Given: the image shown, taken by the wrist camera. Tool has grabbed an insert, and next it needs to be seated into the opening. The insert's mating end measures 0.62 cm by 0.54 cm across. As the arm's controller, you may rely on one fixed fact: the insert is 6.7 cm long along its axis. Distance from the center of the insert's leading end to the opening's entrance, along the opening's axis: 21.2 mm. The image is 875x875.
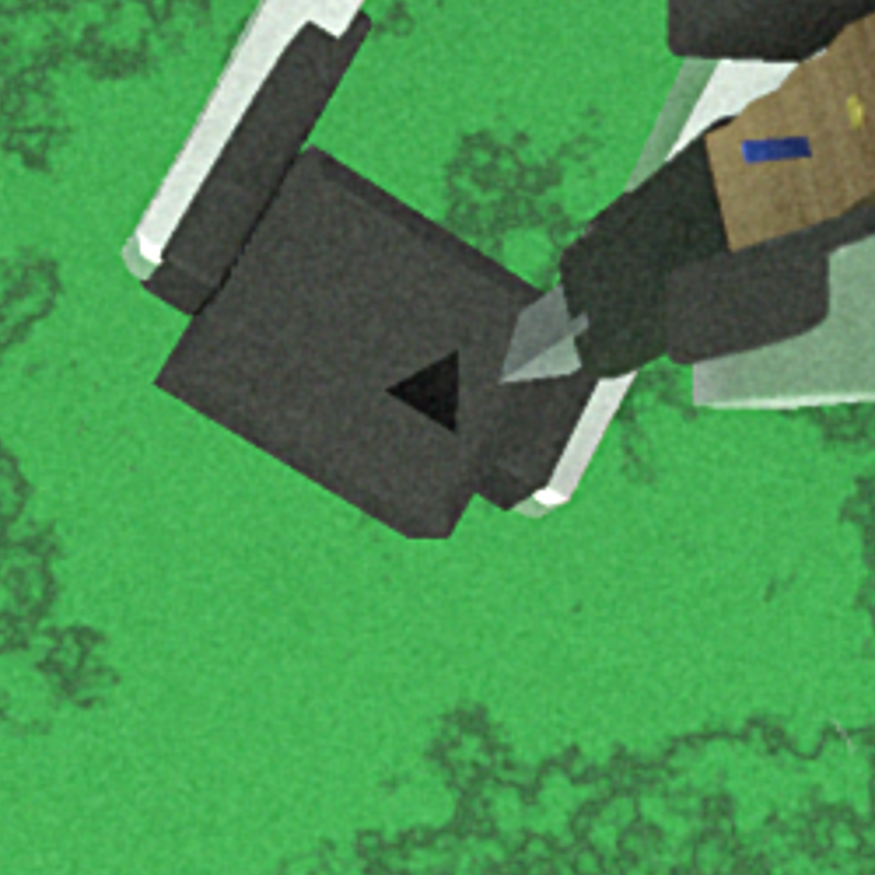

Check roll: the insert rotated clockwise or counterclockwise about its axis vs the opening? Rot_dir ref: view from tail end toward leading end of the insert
Counterclockwise

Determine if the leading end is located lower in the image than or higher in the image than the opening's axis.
Higher

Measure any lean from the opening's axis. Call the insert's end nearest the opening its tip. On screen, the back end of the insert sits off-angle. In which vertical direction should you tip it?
Down

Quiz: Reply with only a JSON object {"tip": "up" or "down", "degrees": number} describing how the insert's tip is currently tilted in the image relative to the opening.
{"tip": "down", "degrees": 11}

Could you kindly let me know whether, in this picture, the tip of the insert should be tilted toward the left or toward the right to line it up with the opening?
The tip should be tilted toward the right.

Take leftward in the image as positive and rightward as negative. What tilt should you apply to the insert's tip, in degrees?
-7°

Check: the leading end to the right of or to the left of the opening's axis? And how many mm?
2.8 mm right

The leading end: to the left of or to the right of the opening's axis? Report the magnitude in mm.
2.8 mm right

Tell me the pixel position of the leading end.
x=527, y=357

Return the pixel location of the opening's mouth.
x=433, y=391

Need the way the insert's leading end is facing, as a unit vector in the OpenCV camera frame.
[-0.37, 0.20, 0.91]

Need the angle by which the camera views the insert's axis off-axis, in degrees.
27

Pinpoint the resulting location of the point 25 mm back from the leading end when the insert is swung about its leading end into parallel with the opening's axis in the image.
x=622, y=332

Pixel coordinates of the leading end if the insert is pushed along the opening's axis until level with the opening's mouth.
x=464, y=374

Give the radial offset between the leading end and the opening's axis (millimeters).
3.2
